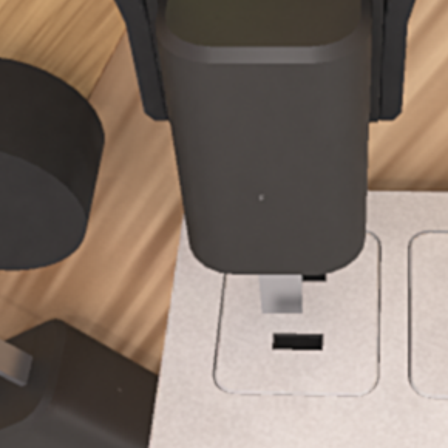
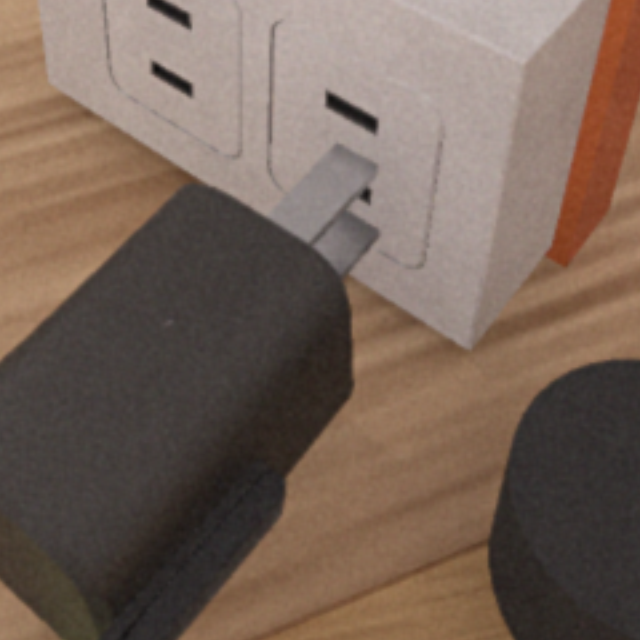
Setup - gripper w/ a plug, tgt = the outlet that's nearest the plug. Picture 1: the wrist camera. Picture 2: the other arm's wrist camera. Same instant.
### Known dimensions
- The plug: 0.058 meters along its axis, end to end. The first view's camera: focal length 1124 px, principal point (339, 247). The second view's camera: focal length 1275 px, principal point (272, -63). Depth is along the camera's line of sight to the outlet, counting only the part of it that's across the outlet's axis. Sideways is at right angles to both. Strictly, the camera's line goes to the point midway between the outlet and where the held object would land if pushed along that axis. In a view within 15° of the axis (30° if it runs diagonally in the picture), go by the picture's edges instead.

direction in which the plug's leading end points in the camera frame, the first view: [0.00, 0.65, 0.76]
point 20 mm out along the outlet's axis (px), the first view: (294, 230)
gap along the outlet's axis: 1 mm
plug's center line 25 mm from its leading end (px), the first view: (277, 168)
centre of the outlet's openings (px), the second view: (348, 148)
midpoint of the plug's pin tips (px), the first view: (283, 279)
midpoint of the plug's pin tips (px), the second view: (360, 188)
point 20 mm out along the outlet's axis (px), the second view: (246, 250)
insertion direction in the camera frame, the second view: [0.62, -0.48, 0.62]
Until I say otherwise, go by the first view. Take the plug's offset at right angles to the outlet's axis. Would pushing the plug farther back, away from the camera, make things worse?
Yes
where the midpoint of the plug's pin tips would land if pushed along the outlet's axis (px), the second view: (364, 184)
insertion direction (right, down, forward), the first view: [0.01, 0.59, 0.81]
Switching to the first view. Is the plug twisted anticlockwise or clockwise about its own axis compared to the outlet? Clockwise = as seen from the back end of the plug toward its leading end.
anticlockwise
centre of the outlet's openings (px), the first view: (300, 307)
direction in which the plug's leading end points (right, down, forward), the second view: [0.63, -0.54, 0.57]
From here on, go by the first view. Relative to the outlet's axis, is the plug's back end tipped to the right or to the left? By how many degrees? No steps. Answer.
1° right
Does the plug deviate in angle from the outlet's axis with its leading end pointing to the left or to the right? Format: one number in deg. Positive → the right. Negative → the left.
-1
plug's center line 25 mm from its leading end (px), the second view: (231, 331)
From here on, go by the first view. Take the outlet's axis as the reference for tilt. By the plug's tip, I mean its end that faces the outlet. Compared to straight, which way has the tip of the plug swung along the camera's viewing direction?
Toward the camera
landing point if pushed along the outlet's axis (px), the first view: (284, 282)
